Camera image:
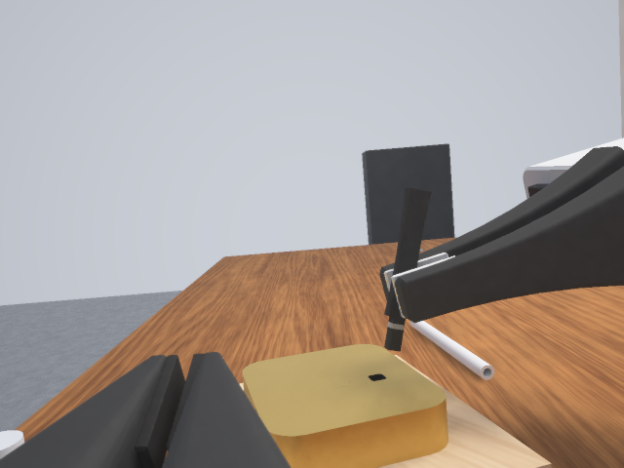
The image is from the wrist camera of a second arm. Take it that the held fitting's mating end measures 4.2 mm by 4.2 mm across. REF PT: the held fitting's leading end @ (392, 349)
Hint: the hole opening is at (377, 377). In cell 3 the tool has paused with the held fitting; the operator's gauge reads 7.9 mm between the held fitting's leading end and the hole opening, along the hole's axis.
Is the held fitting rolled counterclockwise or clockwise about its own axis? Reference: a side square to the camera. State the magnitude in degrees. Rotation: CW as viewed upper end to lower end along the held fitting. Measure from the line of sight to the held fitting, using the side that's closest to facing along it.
Unclear from this view: probably between 13° counterclockwise and 46° counterclockwise. I'd look again from closer, or from another side.
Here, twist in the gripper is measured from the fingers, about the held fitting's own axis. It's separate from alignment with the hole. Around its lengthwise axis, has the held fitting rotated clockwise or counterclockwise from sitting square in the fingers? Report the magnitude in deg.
Hard to tell from this view: probably between 28° clockwise and 6° counterclockwise. I'd look again from closer, or from another side.
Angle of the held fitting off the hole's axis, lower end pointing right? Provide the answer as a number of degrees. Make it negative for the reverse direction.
-13
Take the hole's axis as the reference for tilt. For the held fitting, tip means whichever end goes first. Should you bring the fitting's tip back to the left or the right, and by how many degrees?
The right, 13°
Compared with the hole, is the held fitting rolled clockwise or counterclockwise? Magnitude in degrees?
Unclear from this view: somewhere between 23° clockwise and 11° counterclockwise. I'd look again from closer, or from another side.
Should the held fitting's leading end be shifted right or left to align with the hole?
Left
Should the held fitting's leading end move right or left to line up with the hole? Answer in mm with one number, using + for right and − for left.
-5
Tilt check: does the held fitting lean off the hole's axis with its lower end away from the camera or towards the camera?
Towards
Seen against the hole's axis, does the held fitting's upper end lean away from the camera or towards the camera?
Away
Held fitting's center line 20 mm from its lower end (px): (402, 284)
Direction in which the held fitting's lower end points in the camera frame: [-0.17, 0.99, -0.03]
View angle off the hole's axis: 68°
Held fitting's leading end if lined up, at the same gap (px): (375, 352)
